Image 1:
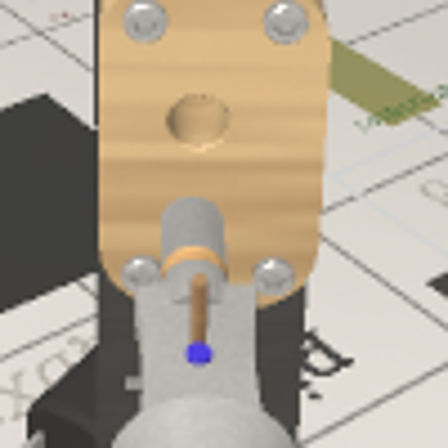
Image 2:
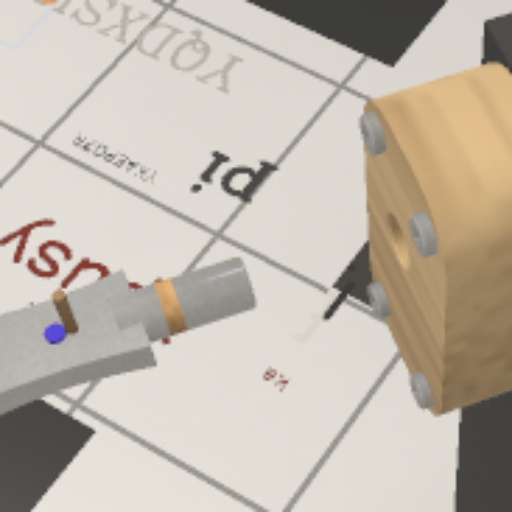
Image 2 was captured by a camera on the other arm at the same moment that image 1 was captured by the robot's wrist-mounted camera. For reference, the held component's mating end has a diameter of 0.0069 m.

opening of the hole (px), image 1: (198, 122)
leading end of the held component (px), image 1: (191, 221)
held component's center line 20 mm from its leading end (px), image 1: (197, 341)
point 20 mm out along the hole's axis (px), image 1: (204, 221)
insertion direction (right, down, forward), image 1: [0.03, -0.41, 0.91]
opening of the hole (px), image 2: (398, 241)
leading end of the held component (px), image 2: (247, 282)
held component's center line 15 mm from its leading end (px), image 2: (134, 319)
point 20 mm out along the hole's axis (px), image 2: (251, 290)
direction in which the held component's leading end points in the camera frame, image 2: [0.93, -0.33, 0.16]
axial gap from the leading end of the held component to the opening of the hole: 20 mm
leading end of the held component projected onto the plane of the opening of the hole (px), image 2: (394, 233)
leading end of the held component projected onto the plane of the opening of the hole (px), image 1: (187, 122)
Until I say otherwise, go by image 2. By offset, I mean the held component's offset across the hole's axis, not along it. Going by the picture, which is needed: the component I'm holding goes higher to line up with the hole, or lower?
lower
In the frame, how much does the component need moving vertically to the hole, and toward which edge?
1 mm, toward the bottom edge
